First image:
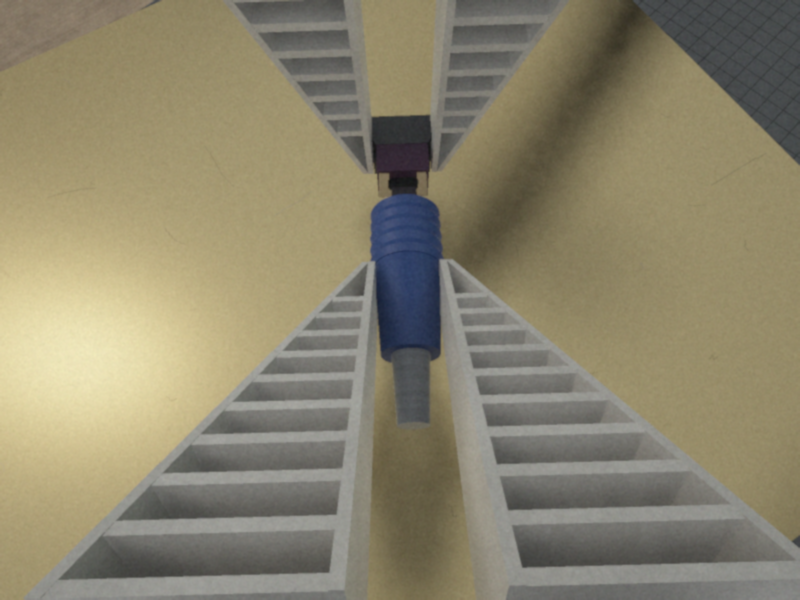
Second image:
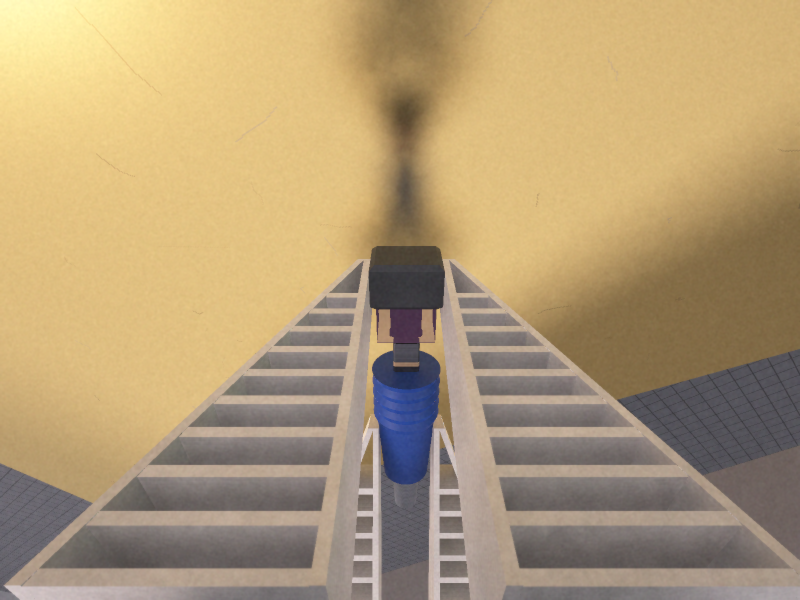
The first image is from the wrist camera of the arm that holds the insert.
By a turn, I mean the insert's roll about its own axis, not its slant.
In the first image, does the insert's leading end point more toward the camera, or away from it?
Away
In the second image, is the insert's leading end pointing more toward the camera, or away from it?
Toward
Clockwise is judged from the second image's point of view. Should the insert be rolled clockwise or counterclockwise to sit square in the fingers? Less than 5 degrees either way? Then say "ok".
ok
